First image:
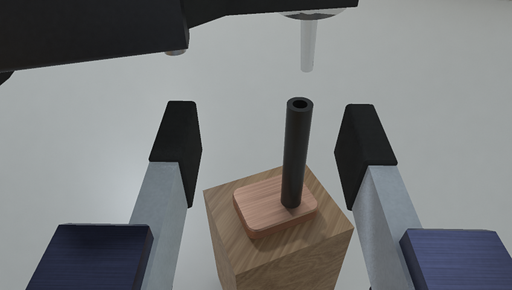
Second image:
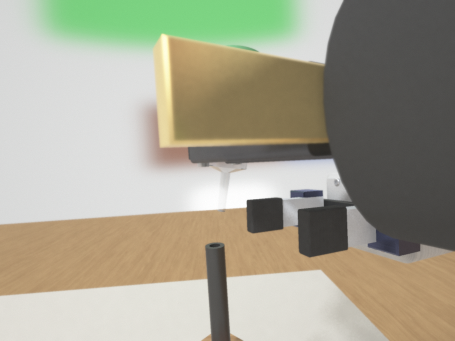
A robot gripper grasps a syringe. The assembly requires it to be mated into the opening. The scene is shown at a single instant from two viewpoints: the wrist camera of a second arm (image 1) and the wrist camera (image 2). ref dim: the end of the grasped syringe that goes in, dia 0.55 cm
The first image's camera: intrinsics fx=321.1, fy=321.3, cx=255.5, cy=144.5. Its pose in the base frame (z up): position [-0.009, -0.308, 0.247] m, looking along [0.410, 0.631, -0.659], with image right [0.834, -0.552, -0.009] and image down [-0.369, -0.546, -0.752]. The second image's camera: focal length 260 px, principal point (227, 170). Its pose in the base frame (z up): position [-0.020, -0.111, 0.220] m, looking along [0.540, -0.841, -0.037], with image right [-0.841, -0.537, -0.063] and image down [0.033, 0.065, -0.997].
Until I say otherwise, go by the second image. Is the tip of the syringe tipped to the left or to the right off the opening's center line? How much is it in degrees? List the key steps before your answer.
Tip at (221, 210)
20 mm back along its center line: (225, 175)
If it were straight, that would be at (219, 175)
The difference has a component of 6.1 px to the right
At about 1.78 px/mm, that's 6.1 / 1.78 = 3.4 mm
Its back end leans asin(3.4 / 20) = 10° that way, so its tip points to the left
=> left, 10 deg
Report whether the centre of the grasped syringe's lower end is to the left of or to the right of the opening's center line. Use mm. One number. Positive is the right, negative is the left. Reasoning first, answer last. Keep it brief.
Tip at (221, 210), opening at (214, 245)
Gap along the axis ≈ 18.7 mm
Pushed straight in, it lands at (223, 243)
Its miss has a component of 8.7 px to the right
Scale that way ≈ 1.78 px/mm
Offset = 8.7 / 1.78 = 4.9 mm
=> 4.9
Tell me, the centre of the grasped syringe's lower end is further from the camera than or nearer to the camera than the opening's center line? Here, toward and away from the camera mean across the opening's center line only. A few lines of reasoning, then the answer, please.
The second image: tip at (221, 210), opening at (214, 245)
The first image: tip at (306, 68), opening at (300, 104)
Let g be the gap along the axis, d the offset away from the second image's camera, and s the offset to the right in the second image
s ≈ 4.9 mm
In the second image it looks 18.5 mm out along the axis: 0.95 g + 0.31 d - 0.01 s = 18.5
In the first image it looks 1.1 mm across the axis (right is positive): 0.98 d - 0.21 s = 1.1
Solving: g = 18.8 mm, d = 2.2 mm
=> further
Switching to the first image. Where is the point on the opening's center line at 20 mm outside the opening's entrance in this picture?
(304, 58)
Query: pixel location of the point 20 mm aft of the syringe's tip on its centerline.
(309, 15)
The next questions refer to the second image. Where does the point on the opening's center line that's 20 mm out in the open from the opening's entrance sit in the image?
(212, 210)
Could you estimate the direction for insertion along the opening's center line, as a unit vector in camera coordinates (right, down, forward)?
[0.06, 1.00, 0.04]
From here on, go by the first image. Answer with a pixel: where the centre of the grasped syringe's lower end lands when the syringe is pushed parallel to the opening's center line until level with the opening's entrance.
(302, 111)
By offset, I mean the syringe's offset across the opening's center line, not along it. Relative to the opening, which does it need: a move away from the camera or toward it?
away
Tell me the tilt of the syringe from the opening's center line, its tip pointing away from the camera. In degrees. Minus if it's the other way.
9
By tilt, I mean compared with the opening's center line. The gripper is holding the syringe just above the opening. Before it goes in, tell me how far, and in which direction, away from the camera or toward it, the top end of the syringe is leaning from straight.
9 degrees, toward the camera
